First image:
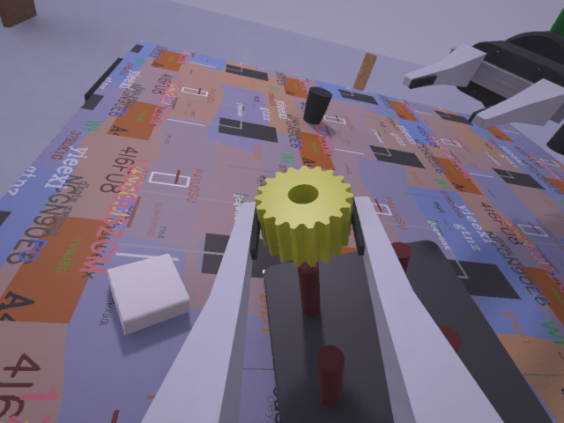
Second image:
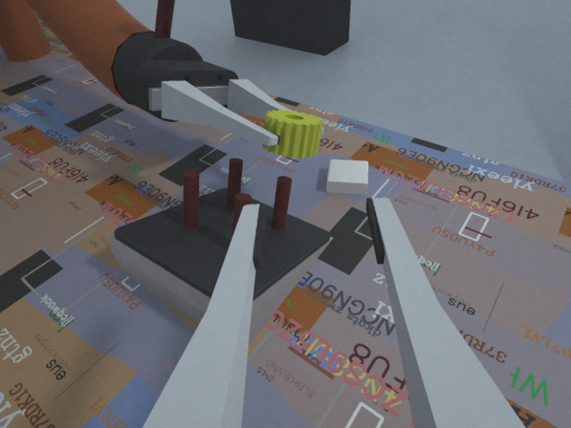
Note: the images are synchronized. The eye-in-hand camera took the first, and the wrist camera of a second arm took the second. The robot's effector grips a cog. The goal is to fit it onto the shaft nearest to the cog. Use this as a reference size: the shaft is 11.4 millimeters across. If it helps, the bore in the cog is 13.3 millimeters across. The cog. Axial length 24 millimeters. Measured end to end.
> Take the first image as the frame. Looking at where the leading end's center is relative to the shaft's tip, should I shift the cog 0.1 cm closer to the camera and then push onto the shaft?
Yes. It's already straight, so go ahead.
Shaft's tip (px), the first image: (308, 265)
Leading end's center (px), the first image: (305, 231)
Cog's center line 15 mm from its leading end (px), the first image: (304, 208)
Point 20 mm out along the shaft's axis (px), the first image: (306, 239)
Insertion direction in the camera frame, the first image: [0.10, 0.73, 0.68]
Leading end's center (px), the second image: (289, 148)
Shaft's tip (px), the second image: (284, 179)
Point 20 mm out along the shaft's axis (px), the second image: (288, 154)
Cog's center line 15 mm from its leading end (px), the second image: (292, 129)
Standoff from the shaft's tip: 2.5 cm
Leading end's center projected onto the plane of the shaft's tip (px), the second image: (285, 179)
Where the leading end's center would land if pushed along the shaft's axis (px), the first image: (308, 264)
